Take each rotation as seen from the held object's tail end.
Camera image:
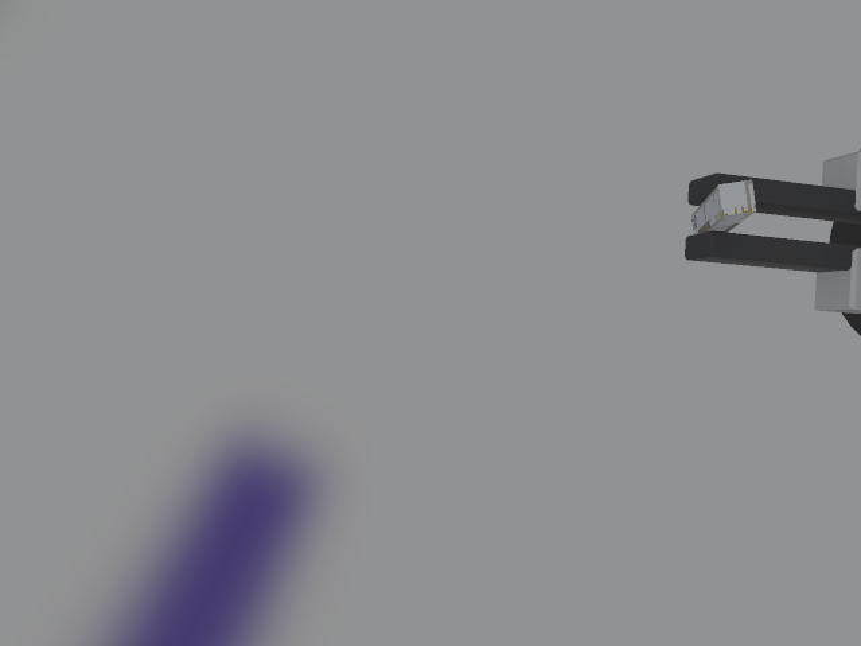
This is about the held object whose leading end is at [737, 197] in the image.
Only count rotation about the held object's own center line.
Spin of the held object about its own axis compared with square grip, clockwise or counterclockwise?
Clockwise
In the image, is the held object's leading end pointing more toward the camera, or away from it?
Toward
